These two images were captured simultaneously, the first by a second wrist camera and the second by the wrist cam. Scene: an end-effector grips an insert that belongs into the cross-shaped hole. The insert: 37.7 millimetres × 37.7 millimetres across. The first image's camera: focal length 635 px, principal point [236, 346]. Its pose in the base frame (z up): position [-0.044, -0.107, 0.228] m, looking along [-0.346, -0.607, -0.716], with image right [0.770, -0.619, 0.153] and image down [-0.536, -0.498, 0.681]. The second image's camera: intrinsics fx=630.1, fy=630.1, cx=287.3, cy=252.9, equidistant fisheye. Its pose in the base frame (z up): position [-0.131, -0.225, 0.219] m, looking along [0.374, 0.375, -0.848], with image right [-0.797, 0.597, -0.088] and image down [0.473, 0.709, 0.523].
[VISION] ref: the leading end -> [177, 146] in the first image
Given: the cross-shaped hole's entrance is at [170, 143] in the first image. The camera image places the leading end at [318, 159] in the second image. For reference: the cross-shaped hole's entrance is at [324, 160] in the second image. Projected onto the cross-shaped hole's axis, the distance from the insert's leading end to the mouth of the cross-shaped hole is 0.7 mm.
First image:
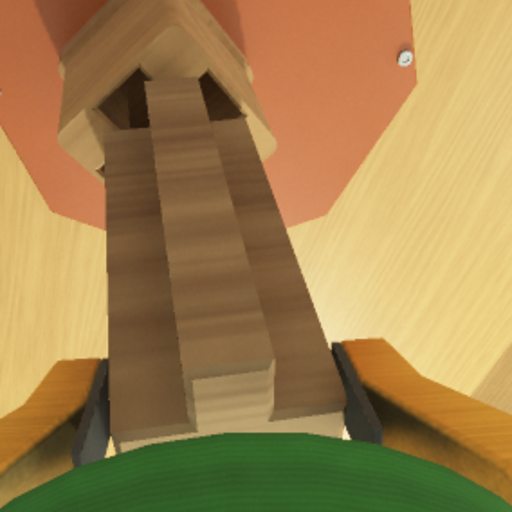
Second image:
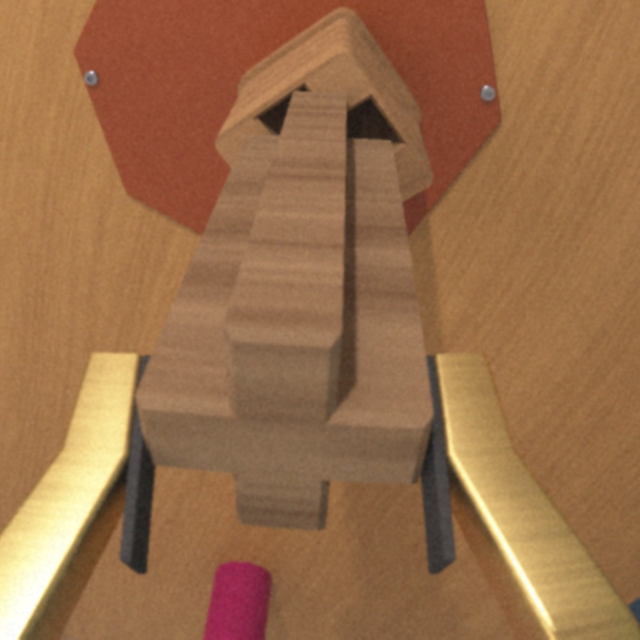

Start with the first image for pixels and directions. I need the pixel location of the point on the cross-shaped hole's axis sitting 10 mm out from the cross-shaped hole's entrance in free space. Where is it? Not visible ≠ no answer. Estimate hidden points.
[173, 160]

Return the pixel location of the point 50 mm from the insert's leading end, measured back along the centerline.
[197, 256]

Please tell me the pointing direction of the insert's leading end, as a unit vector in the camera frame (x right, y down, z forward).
[-0.15, -0.70, 0.70]

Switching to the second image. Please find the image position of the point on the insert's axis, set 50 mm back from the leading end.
[306, 252]

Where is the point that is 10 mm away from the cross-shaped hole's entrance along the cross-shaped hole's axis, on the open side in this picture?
[323, 176]

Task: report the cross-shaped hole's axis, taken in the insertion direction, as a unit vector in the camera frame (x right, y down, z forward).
[0.09, -0.52, 0.85]

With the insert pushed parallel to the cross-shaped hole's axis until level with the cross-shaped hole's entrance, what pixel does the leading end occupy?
[318, 158]

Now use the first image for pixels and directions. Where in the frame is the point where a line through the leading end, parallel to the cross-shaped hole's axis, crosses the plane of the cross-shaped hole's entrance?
[177, 144]

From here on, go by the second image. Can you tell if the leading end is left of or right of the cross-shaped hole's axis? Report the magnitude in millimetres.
left, 1.8 mm

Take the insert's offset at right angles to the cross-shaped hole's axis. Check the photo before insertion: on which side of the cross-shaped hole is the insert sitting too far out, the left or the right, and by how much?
The left, 1.8 mm

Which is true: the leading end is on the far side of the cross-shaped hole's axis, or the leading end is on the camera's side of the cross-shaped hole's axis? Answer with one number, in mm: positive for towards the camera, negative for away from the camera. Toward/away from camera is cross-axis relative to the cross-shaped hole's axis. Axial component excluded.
0.6

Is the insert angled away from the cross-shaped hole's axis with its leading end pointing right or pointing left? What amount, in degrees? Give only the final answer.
0 degrees

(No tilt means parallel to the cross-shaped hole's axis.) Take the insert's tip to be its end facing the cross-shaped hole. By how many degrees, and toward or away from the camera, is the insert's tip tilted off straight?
2 degrees, away from the camera.

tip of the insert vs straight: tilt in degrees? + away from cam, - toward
+2°

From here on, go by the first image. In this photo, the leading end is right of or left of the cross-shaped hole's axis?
right
